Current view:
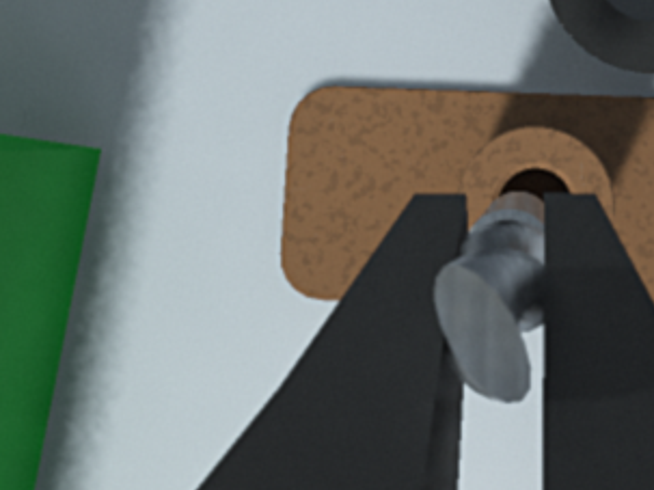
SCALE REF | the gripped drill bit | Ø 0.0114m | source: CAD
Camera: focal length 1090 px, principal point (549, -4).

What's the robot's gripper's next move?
Shift the gripped drill bit 2 mm right and 2 mm up in the image. Then push it straight in.

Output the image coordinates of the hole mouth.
(535, 206)

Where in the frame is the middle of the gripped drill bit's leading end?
(517, 228)

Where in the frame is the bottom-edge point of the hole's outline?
(535, 245)

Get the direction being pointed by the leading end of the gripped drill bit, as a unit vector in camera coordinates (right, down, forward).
[0.00, 0.12, 0.99]

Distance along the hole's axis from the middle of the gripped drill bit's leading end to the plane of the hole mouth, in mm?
Unclear from nearly end-on: about 21 to 42 mm. A side view would help.

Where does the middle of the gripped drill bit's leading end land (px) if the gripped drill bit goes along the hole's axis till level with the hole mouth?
(522, 215)

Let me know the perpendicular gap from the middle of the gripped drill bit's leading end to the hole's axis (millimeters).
3
